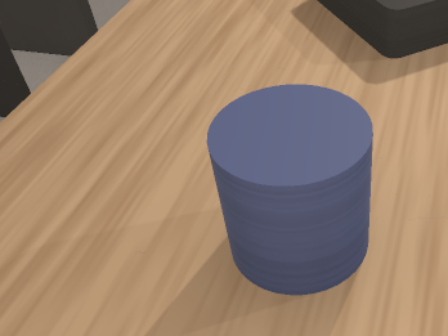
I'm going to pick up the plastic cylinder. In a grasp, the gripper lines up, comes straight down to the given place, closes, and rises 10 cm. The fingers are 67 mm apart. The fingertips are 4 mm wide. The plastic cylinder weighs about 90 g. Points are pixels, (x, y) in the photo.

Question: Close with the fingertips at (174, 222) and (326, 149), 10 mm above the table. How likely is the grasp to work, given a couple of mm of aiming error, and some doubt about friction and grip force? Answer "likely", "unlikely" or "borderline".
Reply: unlikely
